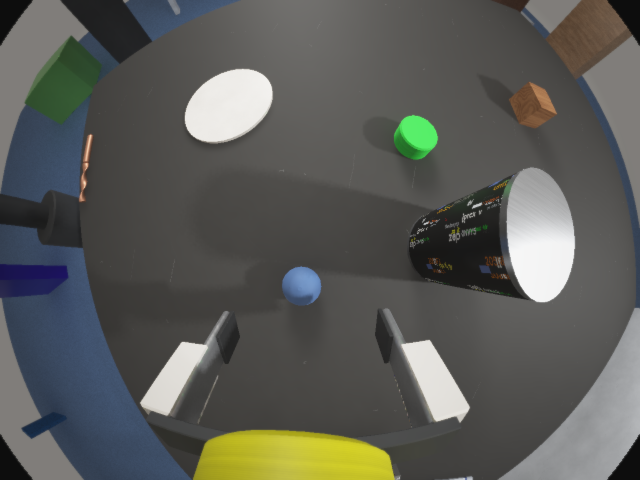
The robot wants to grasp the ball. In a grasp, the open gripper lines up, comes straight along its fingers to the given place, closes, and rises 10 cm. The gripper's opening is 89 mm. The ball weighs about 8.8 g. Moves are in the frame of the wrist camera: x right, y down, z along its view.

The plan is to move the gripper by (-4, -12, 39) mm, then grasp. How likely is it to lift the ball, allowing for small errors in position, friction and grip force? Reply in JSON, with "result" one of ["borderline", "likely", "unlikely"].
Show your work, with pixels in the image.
Open fingertips: (248, 293) and (360, 291)
Their height above the table: 15 mm
Way in: clear.
The fingers overlap it by 13 mm from their tips.
Width at the pads: 29 mm
Once gripped, the pads press on it about 10° from head-on.
Weight: about 8.8 g
Center of mass: (301, 286)
The pads can hold that.
Answer: {"result": "likely"}
